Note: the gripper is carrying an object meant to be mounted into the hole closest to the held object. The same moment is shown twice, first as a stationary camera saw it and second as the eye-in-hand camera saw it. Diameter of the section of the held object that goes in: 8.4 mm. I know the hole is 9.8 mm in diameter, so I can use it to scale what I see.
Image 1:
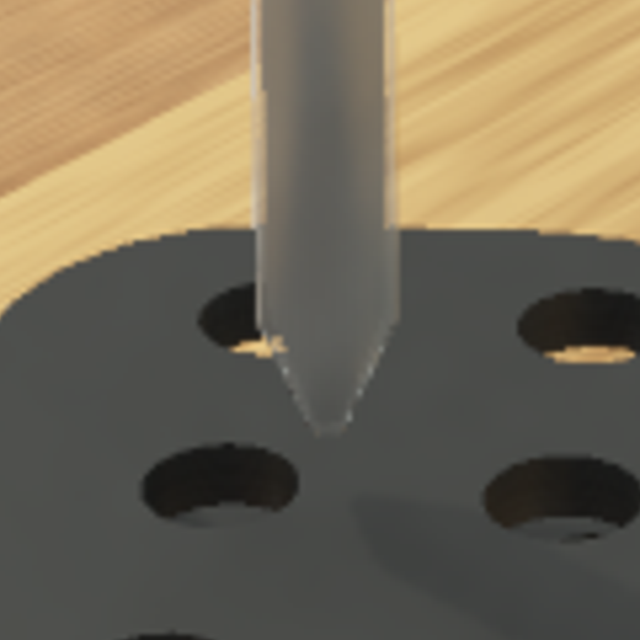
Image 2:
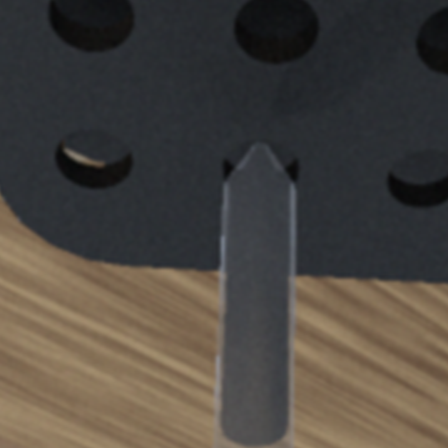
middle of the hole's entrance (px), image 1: [220, 485]
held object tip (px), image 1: [327, 427]
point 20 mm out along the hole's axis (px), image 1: [199, 195]
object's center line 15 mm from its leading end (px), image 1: [325, 205]
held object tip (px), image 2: [260, 149]
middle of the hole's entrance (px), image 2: [260, 169]
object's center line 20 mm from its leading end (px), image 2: [257, 267]
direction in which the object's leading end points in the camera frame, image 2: [0.02, -0.84, 0.55]
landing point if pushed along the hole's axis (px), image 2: [260, 127]
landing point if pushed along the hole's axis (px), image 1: [331, 483]
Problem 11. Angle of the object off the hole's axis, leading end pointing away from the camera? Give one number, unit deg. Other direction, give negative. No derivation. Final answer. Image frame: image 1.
-1
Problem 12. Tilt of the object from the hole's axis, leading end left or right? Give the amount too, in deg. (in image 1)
left, 2°
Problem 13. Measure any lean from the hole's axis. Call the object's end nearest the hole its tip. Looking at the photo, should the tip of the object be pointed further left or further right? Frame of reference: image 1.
It should be pointed further right.
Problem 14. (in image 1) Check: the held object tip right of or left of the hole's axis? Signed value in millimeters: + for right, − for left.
6.8
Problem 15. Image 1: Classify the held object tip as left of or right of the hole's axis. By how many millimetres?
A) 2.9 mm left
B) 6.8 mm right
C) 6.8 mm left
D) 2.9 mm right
B
